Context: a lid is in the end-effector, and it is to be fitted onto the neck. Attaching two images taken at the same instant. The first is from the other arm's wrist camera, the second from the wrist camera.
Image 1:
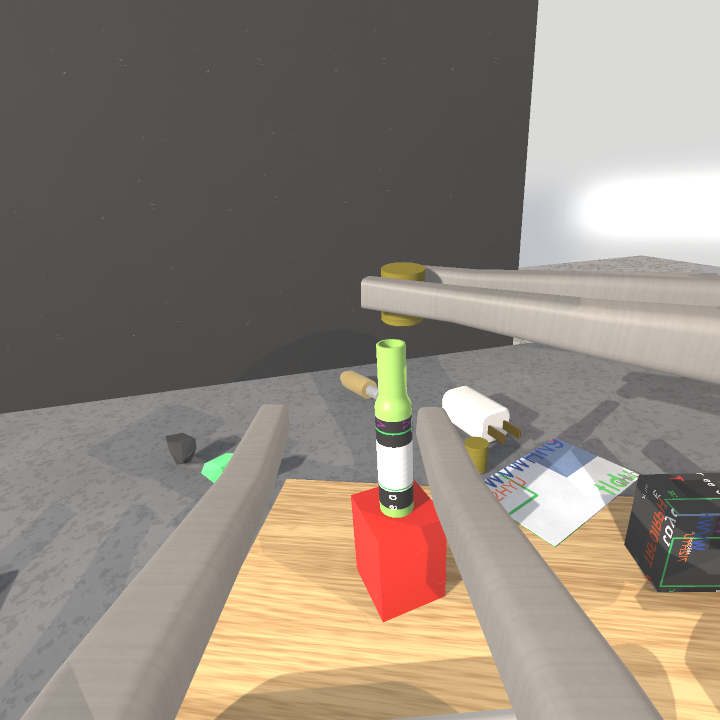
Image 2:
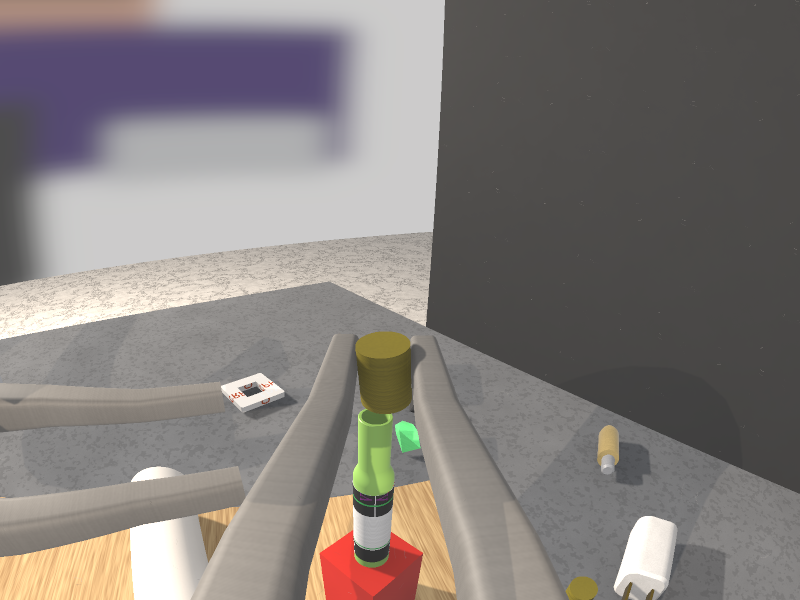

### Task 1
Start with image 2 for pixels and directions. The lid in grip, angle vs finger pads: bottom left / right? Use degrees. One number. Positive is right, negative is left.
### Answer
+3.9
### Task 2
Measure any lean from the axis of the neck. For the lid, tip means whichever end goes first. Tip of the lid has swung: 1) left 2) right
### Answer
2
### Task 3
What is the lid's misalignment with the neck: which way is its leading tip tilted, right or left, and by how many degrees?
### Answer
Right, 5.3 degrees
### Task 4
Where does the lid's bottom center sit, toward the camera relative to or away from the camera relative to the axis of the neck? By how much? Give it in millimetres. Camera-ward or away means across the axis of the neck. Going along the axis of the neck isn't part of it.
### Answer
Toward, 3.2 mm
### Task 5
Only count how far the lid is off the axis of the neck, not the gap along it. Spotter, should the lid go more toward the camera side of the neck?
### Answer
No
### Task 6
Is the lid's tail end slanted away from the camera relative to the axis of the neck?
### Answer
No
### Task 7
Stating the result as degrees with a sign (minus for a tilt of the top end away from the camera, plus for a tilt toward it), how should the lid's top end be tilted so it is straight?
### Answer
-4.8°
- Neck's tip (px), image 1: (390, 343)
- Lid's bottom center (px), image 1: (401, 318)
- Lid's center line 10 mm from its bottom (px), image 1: (402, 290)
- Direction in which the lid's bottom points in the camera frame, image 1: [0.02, 0.88, 0.47]
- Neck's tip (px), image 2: (375, 416)
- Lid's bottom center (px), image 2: (386, 398)
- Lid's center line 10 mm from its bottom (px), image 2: (384, 369)
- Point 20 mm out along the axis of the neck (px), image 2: (377, 356)
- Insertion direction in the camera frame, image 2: [-0.05, 0.95, 0.30]
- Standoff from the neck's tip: 8.4 mm
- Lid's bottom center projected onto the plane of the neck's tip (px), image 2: (385, 423)
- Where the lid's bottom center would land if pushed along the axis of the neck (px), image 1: (402, 341)
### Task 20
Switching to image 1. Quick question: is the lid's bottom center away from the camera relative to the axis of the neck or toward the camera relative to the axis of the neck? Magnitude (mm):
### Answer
Away, 1.4 mm
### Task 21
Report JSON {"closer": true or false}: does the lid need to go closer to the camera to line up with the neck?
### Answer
{"closer": true}
